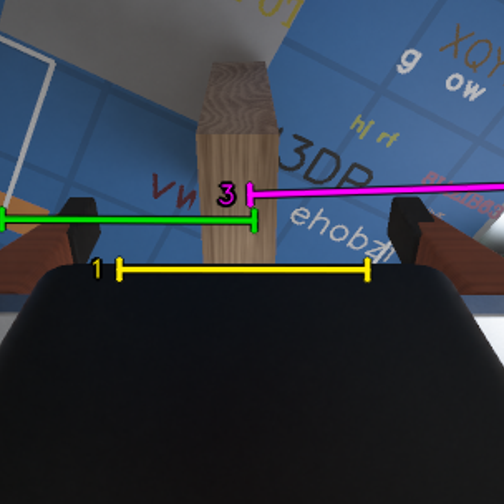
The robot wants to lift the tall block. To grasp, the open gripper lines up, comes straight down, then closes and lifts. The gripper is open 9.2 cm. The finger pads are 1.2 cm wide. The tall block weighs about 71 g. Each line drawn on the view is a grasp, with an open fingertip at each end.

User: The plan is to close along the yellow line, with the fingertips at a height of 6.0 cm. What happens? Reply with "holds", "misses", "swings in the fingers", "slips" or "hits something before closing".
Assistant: holds
